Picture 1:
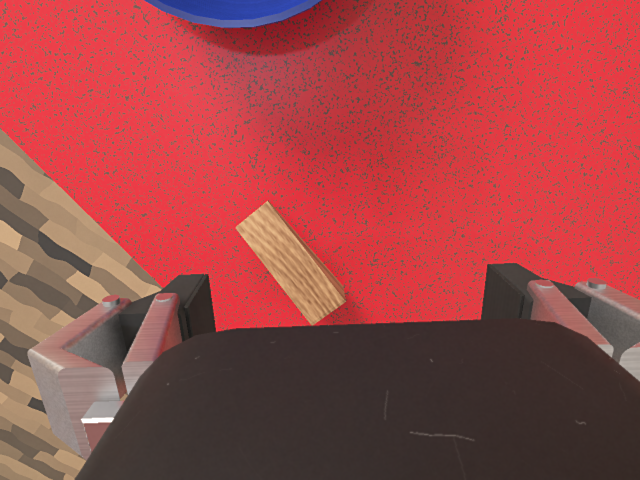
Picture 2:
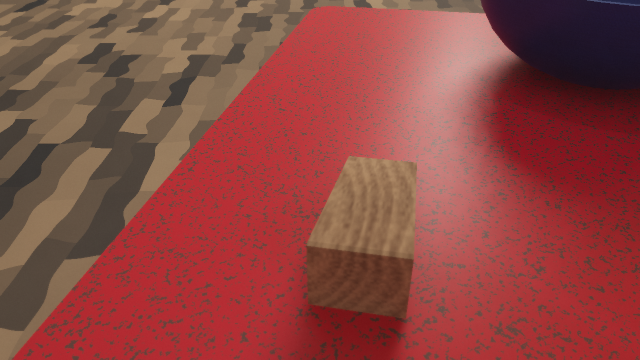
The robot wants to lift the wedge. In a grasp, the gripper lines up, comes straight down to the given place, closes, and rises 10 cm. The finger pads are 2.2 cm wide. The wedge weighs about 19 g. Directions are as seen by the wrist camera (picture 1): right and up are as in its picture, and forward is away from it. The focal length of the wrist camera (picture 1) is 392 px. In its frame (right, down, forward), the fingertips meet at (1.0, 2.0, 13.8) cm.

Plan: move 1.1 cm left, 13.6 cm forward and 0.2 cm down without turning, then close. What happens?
It's held firmly, and lifts cleanly.
